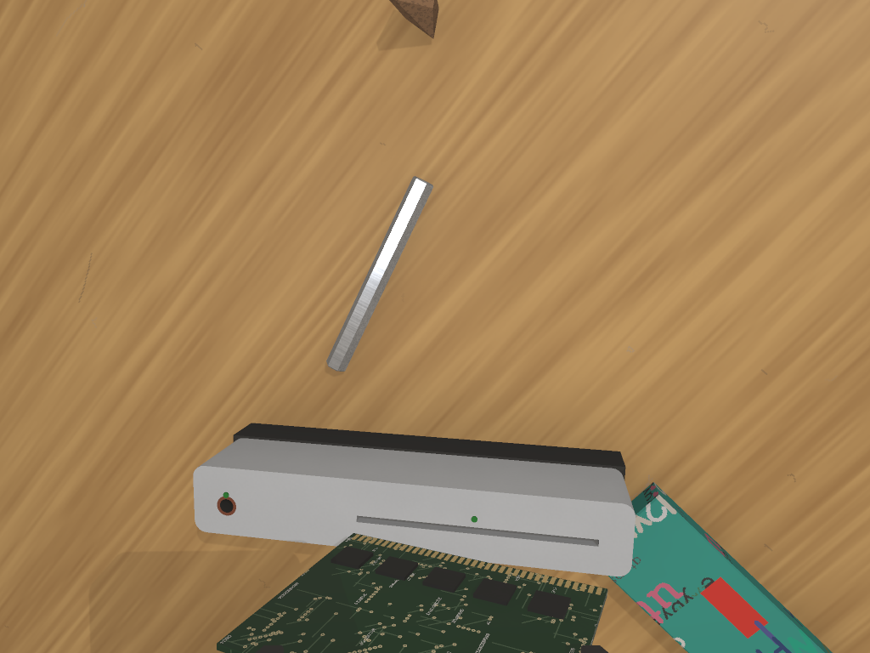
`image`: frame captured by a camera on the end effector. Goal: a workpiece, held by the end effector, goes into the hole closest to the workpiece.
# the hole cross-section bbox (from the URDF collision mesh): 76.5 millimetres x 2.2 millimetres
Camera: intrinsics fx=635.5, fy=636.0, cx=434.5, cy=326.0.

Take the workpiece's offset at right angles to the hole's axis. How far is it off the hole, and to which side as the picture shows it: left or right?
0.8 mm to the right

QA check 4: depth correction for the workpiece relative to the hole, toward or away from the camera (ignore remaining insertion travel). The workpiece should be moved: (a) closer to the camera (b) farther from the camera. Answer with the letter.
b

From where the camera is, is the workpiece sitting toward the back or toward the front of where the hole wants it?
front

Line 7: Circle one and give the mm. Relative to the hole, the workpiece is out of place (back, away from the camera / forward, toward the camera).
Forward, toward the camera, 1.5 mm

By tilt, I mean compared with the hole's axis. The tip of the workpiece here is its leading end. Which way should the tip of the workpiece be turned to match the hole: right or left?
Left

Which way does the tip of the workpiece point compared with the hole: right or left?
Right

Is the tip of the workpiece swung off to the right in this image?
Yes.
